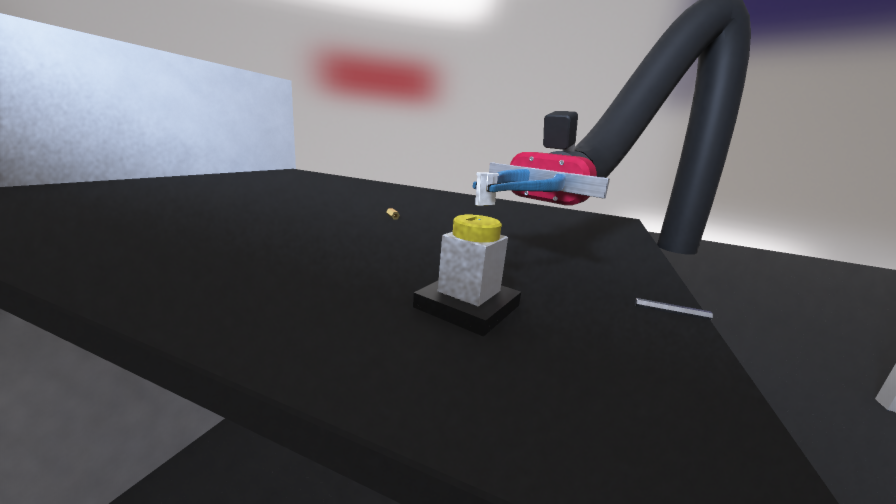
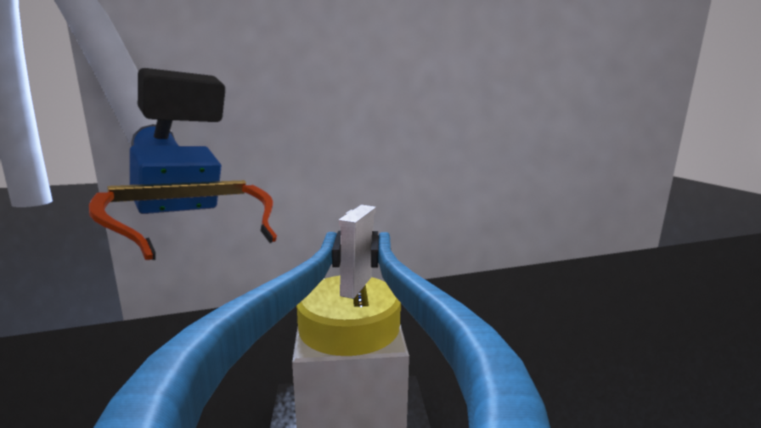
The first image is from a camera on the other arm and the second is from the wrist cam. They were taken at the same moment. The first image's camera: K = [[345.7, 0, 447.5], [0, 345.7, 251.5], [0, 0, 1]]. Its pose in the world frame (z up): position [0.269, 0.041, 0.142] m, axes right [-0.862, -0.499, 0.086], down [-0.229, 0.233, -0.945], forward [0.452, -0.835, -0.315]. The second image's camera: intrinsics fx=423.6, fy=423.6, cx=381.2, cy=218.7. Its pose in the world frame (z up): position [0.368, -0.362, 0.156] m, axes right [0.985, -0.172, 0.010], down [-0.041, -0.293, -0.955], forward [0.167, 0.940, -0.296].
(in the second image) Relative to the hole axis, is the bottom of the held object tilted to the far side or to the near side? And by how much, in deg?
0°
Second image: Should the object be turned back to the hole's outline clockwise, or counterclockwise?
counterclockwise
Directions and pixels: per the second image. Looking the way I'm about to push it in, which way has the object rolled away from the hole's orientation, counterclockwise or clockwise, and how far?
Clockwise, 24°.
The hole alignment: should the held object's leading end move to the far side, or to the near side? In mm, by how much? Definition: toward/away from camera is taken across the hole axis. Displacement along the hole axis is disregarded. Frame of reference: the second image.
Far side, 14 mm
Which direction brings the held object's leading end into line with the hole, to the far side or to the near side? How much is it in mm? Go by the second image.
Far side, 14 mm
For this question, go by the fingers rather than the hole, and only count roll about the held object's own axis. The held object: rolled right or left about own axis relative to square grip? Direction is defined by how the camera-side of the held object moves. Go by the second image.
Left
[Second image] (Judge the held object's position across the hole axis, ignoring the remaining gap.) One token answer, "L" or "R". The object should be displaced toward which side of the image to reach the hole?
R
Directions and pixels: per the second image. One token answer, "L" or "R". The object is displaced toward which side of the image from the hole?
L
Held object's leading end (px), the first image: [485, 204]
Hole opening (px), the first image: [473, 218]
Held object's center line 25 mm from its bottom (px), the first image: [487, 174]
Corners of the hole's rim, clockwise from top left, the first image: [464, 219], [476, 216], [481, 217], [470, 220]
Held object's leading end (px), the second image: [356, 286]
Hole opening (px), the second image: [360, 294]
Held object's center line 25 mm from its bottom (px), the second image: [358, 217]
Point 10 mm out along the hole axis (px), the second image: [359, 270]
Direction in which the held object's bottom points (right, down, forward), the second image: [-0.04, 0.96, 0.29]
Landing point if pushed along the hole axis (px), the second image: [356, 313]
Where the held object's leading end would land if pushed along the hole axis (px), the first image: [483, 216]
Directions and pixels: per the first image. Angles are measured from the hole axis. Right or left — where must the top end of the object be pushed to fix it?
It must be pushed to the right.
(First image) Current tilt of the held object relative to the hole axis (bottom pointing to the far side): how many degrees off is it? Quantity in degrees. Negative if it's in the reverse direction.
-1
